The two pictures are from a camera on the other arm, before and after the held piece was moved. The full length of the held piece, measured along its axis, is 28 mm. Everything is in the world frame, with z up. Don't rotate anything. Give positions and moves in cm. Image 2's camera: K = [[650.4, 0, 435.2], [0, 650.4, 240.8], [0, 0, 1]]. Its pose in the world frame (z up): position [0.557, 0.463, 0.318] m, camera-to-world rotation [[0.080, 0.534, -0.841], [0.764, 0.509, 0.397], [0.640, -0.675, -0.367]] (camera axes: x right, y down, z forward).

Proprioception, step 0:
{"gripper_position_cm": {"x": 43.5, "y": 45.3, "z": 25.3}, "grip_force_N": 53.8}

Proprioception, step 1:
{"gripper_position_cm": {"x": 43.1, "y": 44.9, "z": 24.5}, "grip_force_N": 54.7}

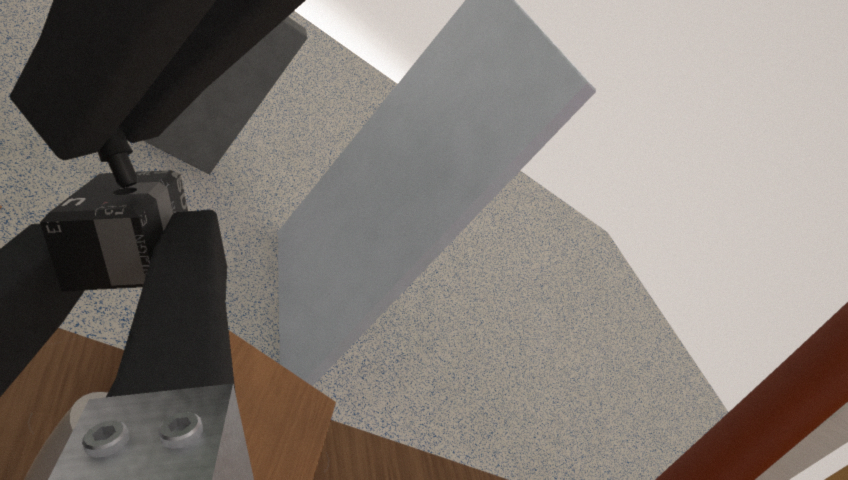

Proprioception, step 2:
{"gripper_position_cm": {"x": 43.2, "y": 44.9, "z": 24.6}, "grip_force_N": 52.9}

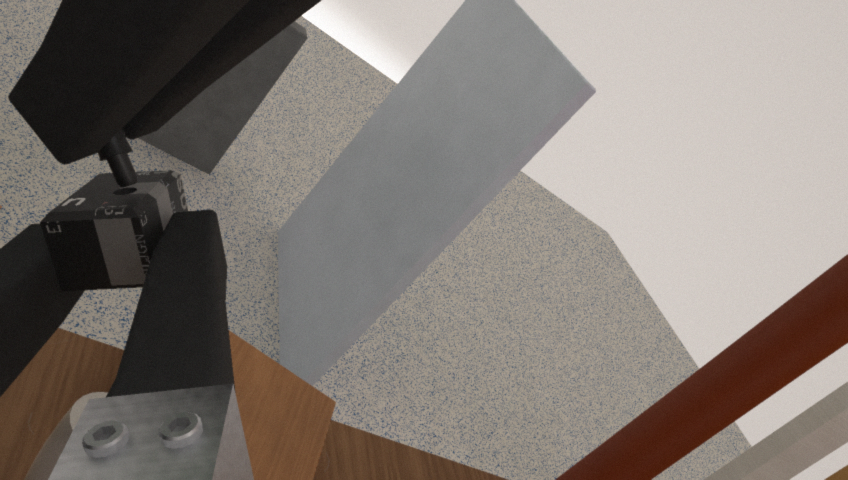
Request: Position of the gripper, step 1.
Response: {"x": 43.1, "y": 44.9, "z": 24.5}
